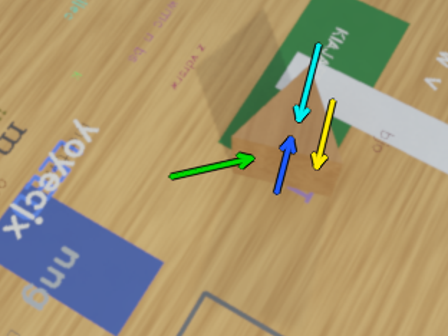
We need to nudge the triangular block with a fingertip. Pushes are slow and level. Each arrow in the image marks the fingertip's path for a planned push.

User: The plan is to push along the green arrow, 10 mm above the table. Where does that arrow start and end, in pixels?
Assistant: From (171, 176) to (251, 158)

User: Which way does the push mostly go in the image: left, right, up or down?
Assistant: right

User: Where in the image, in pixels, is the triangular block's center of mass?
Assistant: (291, 140)

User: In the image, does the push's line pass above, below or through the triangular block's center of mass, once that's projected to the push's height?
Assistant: Through it

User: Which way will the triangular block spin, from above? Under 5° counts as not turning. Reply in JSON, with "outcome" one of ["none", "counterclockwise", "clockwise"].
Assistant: {"outcome": "none"}
